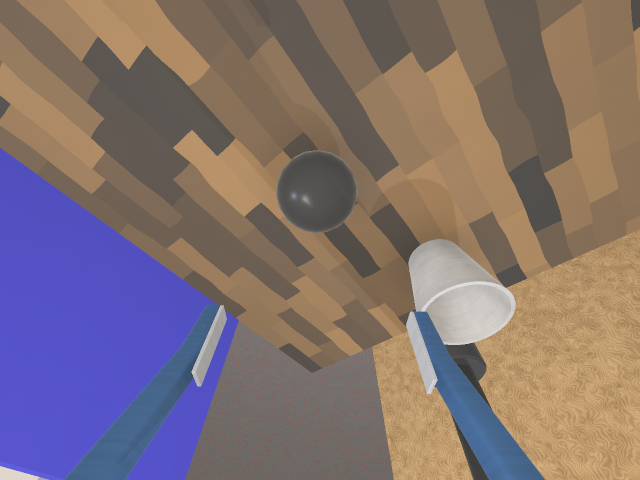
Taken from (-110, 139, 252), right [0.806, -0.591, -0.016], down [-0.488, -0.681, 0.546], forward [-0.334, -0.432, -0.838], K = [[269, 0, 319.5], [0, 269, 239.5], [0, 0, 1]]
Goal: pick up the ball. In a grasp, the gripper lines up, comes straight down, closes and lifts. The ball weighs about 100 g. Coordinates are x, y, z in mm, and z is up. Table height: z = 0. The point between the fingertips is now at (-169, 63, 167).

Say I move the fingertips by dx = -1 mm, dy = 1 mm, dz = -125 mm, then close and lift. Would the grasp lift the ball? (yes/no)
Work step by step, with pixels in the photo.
Open fingertips: (269, 197) and (368, 200)
Their height above the table: 43 mm
Way in: clear.
The fingers overlap it by 27 mm from their tips.
Width at the pads: 66 mm
Once gripped, the pads press on it about 10° from head-on.
Weight: about 100 g
Center of mass: (316, 192), 2 mm horizontally from the middle of where it's gripped
The pads can hold that.
Answer: yes

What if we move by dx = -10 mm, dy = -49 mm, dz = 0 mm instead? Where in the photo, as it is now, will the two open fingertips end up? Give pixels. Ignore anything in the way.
(279, 370) and (431, 375)

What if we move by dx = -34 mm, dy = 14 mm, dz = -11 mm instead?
(166, 306) and (329, 312)

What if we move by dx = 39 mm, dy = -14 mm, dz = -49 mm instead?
(316, 234) and (459, 238)

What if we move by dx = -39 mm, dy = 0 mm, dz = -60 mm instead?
(214, 267) and (334, 271)
